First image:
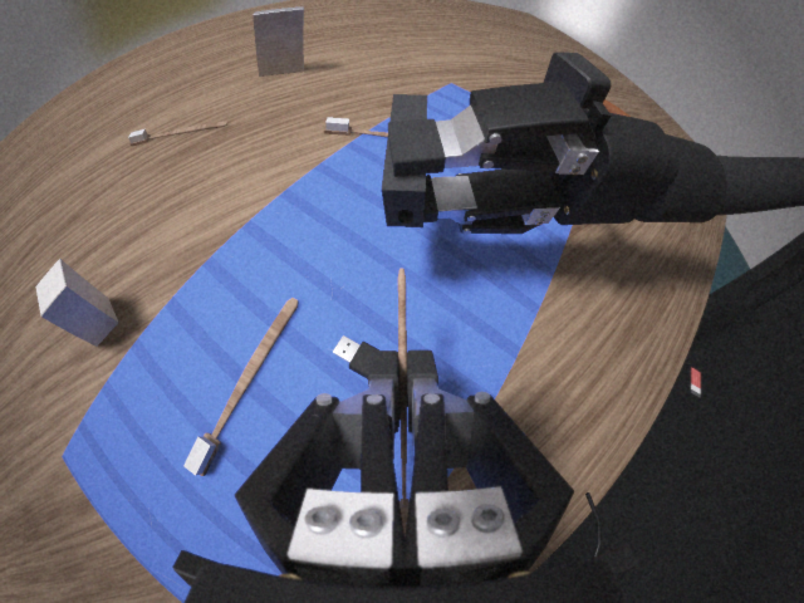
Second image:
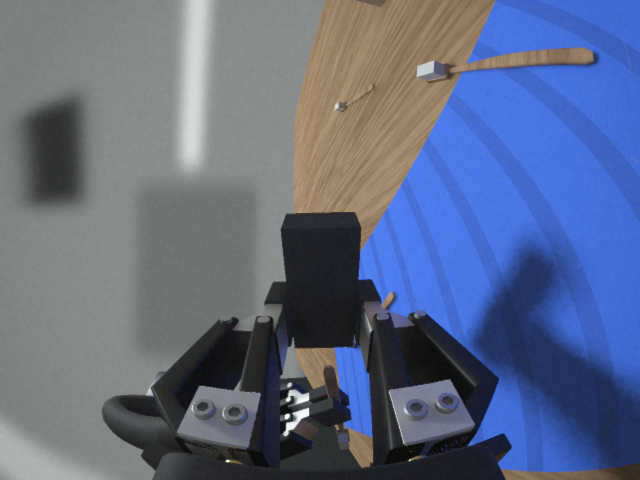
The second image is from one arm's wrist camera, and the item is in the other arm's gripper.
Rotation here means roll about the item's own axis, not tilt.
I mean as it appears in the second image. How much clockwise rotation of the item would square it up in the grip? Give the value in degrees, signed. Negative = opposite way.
0
